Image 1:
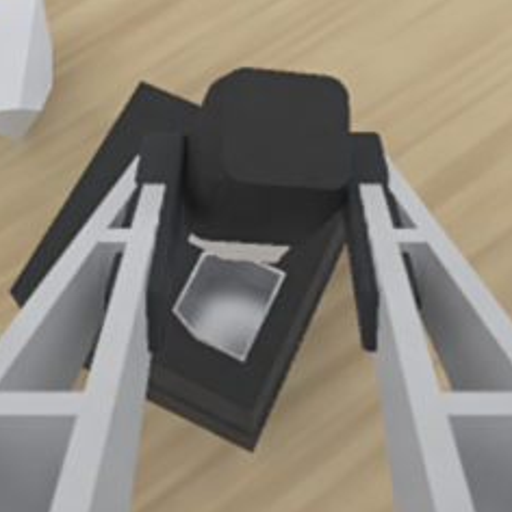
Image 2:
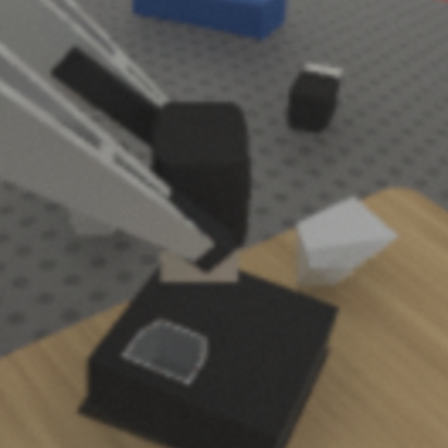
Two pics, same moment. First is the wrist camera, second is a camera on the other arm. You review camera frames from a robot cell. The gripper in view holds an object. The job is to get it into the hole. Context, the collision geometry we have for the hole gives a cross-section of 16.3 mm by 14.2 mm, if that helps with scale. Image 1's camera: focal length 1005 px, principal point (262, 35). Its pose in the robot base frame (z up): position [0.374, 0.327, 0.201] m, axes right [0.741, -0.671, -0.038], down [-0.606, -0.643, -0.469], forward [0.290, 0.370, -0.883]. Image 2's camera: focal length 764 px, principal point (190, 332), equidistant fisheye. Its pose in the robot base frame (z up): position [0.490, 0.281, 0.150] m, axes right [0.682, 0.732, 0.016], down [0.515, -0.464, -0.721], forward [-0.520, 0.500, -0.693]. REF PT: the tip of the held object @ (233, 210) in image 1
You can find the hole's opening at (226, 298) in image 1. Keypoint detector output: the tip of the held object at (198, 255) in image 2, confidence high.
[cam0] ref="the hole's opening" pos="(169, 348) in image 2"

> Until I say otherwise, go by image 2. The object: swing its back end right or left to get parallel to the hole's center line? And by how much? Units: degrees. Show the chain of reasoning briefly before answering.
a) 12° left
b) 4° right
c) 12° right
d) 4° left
Tip at (198, 255)
30 mm back along its center line: (200, 155)
If it were straight, that would be at (215, 134)
The difference has a component of 12.5 px left
At about 5.46 px/mm, that's 12.5 / 5.46 = 2.3 mm
Its back end leans asin(2.3 / 30) = 4° that way, so its tip points right
So: b
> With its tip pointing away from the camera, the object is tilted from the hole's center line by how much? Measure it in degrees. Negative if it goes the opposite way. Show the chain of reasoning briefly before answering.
Tip at (198, 255)
30 mm back along its center line: (200, 155)
If it were straight, that would be at (215, 134)
The difference has a component of 18.7 px towards the camera
At about 2.83 px/mm, that's 18.7 / 2.83 = 6.6 mm
Its back end leans asin(6.6 / 30) = 13° that way, so its tip points away from the camera
So: 13
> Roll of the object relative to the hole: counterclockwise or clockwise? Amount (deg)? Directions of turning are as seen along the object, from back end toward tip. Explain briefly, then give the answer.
Across its tip, its midline runs from (162, 256) to (235, 255)
Matched to the hole, that would run from (165, 243) to (232, 268)
So it's rolled about 25° counterclockwise
So: Counterclockwise, 25°
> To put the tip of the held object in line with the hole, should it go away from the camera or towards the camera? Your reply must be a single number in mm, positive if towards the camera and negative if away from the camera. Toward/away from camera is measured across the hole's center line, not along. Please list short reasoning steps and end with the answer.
Image 2: tip at (198, 255), hole at (169, 348)
Image 1: tip at (233, 210), hole at (226, 298)
Let g be the gap along the axis, d the offset away from image 2's camera, and s the offset to the right in image 2
s ≈ 4.0 mm
In image 2 it looks 20.1 mm out along the axis: 0.68 g + 0.73 d - 0.01 s = 20.1
In image 1 it looks 2.3 mm across the axis (right is positive): -0.98 d + 0.2 s = 2.3
Solving: g = 31.3 mm, d = -1.5 mm
So: -1.5
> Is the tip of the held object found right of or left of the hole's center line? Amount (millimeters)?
Right, 4.0 mm
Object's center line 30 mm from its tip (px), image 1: (276, 143)
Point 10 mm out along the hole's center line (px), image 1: (224, 279)
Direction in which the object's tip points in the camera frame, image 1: [-0.21, 0.44, 0.87]
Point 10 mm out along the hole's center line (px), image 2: (172, 319)
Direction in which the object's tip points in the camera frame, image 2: [0.00, 0.53, 0.85]
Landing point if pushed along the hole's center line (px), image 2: (185, 355)
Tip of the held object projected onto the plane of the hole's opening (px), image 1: (237, 277)
